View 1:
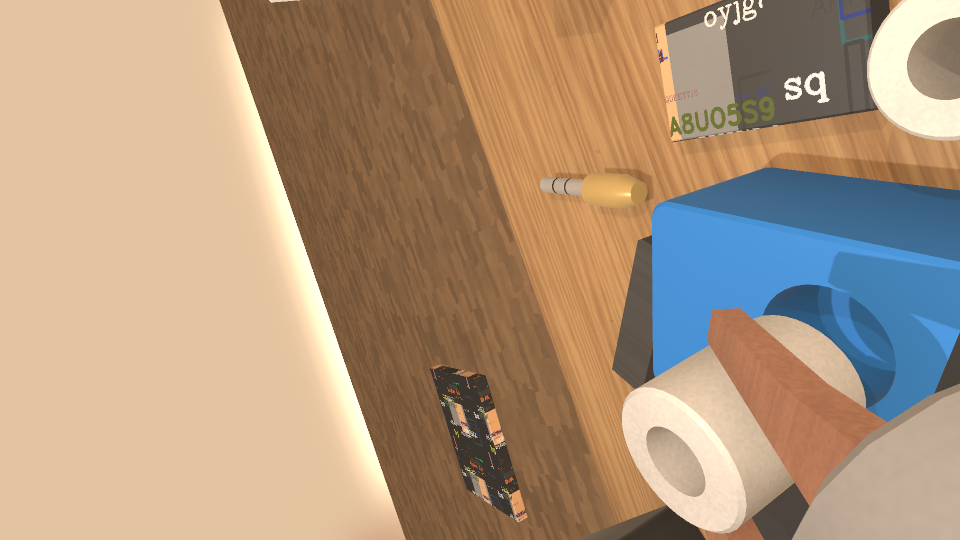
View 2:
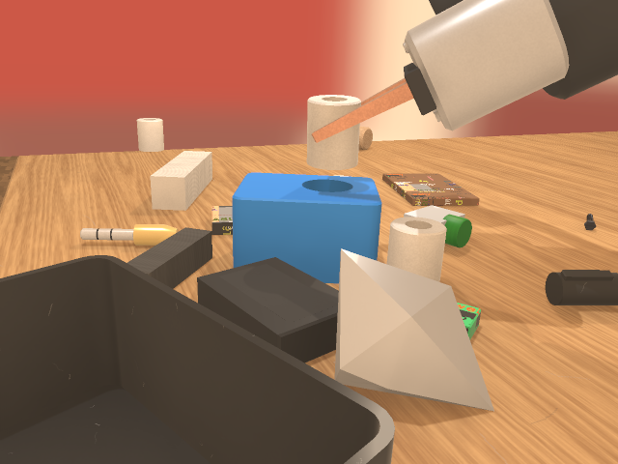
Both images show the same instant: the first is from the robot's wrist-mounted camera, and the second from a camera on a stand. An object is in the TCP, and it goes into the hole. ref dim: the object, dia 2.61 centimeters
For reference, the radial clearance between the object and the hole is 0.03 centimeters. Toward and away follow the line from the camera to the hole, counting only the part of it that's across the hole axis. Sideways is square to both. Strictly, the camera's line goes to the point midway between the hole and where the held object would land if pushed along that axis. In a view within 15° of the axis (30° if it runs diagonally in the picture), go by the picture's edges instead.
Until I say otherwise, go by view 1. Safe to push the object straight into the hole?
Not yet. Swing the object's tail end 2° toward the top of the picture and 4° to the near side, pivoting on its leading end. Move the object 2.1 mm toward the top of the picture. Then slide it straight in.
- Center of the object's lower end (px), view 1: (793,378)
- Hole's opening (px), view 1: (821,347)
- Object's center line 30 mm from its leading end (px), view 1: (682,455)
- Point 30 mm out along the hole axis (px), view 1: (723,406)
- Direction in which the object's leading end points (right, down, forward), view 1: [0.84, -0.36, 0.40]
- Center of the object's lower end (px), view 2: (332,162)
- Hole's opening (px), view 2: (327,185)
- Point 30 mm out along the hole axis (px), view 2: (330,127)
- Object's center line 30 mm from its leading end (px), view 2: (334,102)
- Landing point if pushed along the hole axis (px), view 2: (331,186)
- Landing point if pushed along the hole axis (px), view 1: (830,355)

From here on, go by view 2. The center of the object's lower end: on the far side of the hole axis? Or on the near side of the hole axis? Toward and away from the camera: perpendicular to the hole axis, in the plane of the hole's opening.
Near side

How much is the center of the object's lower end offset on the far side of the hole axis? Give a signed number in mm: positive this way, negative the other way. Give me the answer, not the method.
-1.0

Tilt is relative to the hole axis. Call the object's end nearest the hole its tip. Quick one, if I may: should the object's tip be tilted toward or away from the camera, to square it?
Toward

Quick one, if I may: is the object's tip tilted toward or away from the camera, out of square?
Away
